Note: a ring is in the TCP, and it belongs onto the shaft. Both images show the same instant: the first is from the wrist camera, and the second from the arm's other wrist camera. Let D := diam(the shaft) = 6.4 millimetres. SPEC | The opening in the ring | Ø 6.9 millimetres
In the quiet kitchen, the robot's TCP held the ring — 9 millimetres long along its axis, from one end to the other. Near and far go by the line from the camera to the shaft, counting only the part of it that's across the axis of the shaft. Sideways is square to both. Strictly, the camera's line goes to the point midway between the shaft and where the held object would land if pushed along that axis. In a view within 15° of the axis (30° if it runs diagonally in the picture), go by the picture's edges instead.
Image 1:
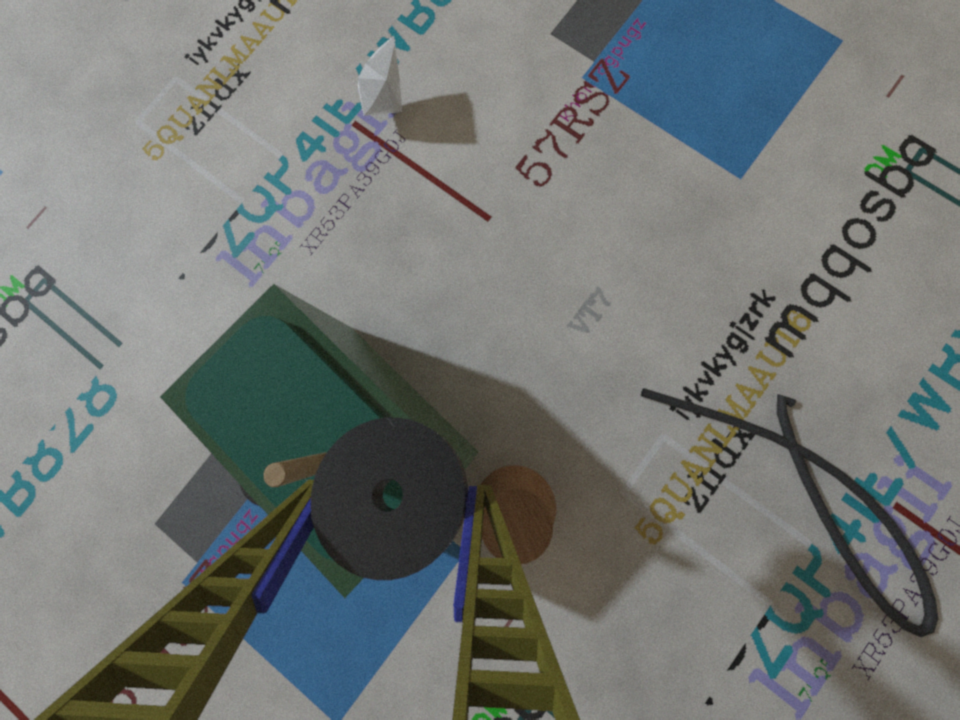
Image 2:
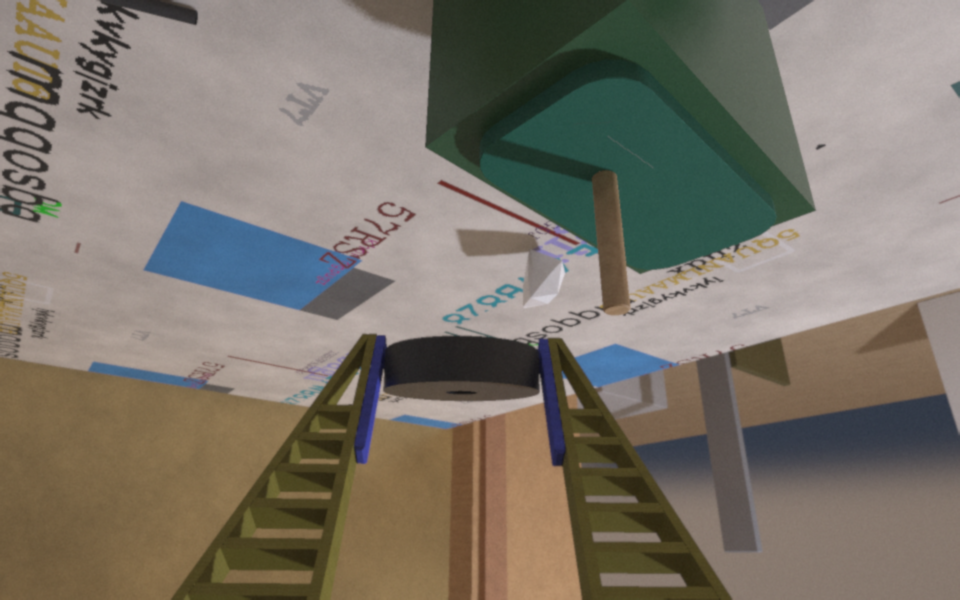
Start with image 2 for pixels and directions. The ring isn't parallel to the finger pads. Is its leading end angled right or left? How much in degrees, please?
0.3° left

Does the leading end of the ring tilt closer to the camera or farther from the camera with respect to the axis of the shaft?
closer

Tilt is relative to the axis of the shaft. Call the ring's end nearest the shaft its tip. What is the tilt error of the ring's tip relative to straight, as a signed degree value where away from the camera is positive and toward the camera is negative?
-7.9°

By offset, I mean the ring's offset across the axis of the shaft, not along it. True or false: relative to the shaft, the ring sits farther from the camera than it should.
False

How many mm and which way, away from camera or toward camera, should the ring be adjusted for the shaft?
7.0 mm away from the camera.
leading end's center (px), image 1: (397, 493)
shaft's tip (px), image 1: (274, 475)
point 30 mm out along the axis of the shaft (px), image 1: (197, 495)
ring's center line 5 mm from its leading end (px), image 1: (391, 494)
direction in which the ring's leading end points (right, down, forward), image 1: [0.05, 0.27, 0.96]
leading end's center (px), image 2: (462, 351)
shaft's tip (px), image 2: (616, 310)
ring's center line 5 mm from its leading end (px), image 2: (461, 374)
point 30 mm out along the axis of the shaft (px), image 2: (629, 438)
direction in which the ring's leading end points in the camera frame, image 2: [0.01, -0.96, 0.27]
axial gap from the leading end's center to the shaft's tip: 0.0115 m
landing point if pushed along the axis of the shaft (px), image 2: (463, 304)
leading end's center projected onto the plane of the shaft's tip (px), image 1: (407, 486)

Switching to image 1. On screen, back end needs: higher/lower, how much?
Lower, 7.4°

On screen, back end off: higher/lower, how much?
Higher, 7.4°

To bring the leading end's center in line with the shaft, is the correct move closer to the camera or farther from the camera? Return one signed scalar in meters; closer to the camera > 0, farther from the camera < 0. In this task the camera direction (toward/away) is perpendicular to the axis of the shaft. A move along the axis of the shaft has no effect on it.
-0.0328

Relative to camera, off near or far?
Near
